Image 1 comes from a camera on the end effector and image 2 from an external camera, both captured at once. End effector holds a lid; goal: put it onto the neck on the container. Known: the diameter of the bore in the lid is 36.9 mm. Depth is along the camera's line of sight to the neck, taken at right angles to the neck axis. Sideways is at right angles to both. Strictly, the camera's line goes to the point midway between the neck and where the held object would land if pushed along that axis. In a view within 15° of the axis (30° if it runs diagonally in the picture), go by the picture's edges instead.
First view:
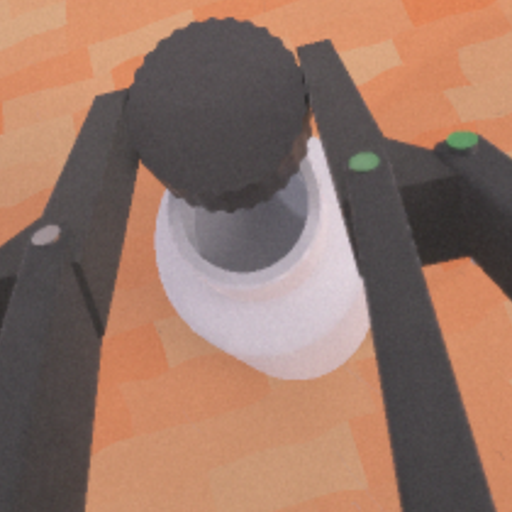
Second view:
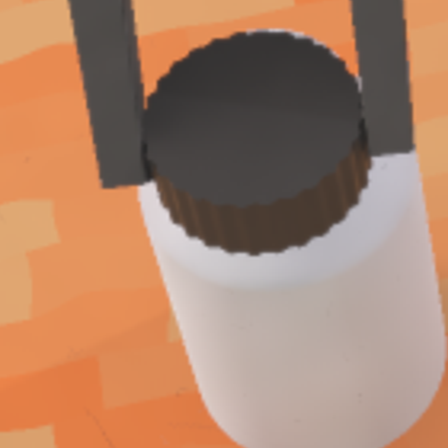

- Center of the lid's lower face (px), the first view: (226, 123)
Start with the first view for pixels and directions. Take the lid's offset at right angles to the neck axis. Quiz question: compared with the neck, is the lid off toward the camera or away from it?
Away from it
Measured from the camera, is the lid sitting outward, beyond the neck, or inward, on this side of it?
Outward
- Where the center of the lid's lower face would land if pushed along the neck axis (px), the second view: (266, 175)
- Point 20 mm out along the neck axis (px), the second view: (245, 38)
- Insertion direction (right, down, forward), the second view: [0.04, 0.56, 0.83]
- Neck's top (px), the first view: (243, 201)
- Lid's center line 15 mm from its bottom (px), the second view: (252, 117)
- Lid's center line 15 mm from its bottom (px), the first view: (214, 100)
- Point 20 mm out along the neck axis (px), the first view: (226, 173)
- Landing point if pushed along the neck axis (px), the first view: (229, 128)
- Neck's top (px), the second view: (260, 101)
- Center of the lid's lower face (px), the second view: (264, 165)
